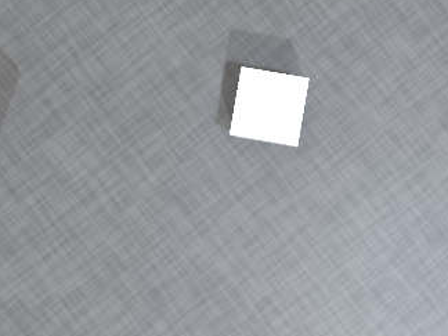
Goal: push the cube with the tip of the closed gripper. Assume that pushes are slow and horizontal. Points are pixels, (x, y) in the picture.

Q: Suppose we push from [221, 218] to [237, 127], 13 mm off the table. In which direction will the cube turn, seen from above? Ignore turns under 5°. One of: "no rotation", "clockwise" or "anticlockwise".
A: clockwise
